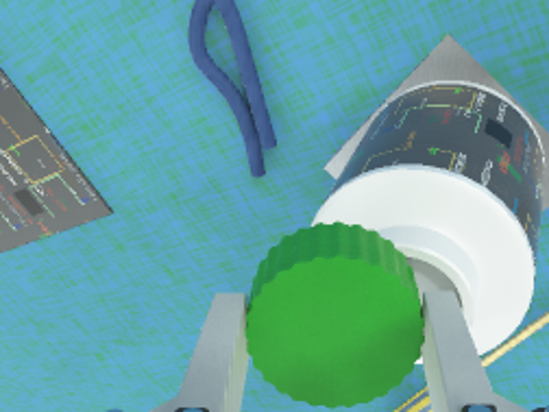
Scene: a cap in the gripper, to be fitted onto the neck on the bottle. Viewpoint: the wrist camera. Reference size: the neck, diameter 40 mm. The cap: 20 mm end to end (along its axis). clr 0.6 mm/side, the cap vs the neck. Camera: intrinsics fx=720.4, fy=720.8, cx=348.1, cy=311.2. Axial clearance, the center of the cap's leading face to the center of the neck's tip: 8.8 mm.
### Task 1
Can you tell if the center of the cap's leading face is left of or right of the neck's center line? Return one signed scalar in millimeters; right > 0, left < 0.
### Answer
-19.2
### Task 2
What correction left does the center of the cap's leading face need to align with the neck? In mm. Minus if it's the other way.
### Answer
-19.2
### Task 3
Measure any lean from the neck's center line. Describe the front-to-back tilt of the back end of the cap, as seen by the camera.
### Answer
Leaning toward the camera
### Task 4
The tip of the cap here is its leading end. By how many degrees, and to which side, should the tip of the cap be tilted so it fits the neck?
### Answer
13° to the right
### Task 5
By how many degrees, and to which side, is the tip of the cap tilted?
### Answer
13° to the left
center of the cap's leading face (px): (334, 297)
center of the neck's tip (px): (405, 305)
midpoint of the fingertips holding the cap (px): (335, 320)
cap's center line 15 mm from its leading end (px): (335, 326)
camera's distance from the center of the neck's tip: 20.7 cm
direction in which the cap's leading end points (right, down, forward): [-0.02, -0.52, 0.86]
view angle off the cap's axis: 30°
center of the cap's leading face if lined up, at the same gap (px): (399, 323)
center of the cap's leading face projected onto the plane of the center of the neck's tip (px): (343, 280)
